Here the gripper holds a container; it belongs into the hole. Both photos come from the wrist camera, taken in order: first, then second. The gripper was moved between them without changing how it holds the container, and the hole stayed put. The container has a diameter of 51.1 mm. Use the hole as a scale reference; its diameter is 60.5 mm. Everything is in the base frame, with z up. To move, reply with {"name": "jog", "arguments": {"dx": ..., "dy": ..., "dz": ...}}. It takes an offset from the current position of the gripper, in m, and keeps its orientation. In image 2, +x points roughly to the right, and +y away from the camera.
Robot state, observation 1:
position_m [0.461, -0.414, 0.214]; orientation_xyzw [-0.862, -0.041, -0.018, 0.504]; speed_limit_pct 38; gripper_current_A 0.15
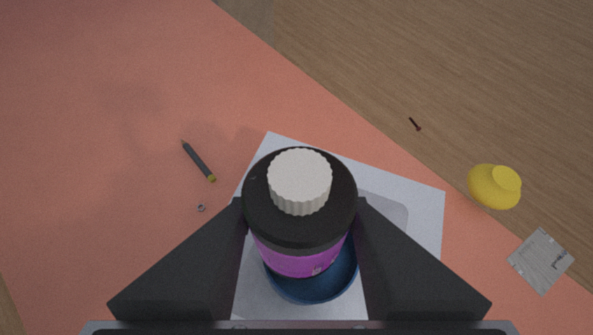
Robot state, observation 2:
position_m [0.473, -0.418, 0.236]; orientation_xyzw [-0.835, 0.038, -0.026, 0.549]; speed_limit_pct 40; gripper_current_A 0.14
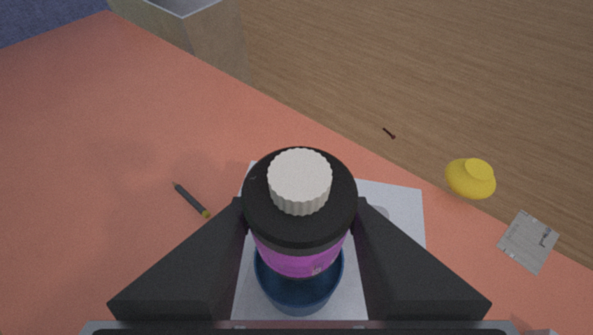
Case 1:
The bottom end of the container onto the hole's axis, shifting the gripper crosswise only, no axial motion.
{"name": "jog", "arguments": {"dx": 0.000, "dy": -0.004, "dz": 0.000}}
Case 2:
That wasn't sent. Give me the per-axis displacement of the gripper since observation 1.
[0.012, -0.004, 0.022]
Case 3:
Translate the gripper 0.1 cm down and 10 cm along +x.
{"name": "jog", "arguments": {"dx": 0.100, "dy": 0.000, "dz": -0.001}}
